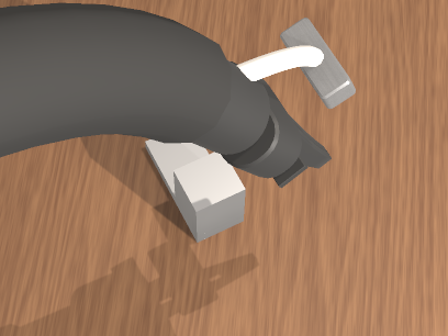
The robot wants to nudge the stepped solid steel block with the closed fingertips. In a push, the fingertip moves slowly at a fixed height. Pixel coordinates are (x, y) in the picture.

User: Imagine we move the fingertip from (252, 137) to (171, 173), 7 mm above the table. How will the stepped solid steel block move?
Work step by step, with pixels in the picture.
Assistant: In the picture, it goes mostly left.
The center of mass is at (203, 188). Projected to the push's height, it's at (203, 198).
The push's line passes above the center of mass.
Pushing left, above the center of mass, turns it counterclockwise.
Answer: It slides, and turns counterclockwise by about 45° (seen from above).
